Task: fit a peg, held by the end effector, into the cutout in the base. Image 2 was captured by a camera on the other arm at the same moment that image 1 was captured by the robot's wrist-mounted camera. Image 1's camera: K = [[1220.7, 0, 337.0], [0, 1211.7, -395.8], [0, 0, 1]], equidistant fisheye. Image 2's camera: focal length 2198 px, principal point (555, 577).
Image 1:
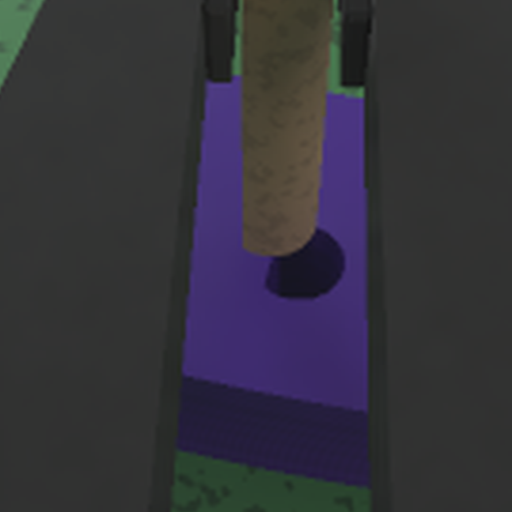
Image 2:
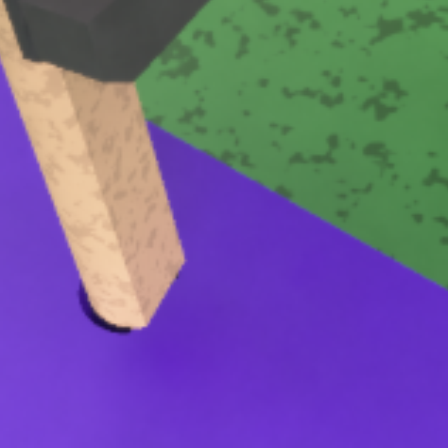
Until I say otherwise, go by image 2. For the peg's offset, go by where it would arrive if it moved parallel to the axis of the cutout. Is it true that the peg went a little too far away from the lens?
No
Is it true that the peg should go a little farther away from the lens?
Yes
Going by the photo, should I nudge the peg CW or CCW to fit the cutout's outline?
Nudge it 11° CW.
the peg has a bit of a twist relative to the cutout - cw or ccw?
ccw
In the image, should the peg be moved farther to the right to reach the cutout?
No
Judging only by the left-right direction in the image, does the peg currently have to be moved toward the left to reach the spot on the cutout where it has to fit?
Yes
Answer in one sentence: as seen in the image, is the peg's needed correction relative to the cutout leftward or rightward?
Its needed correction is leftward.
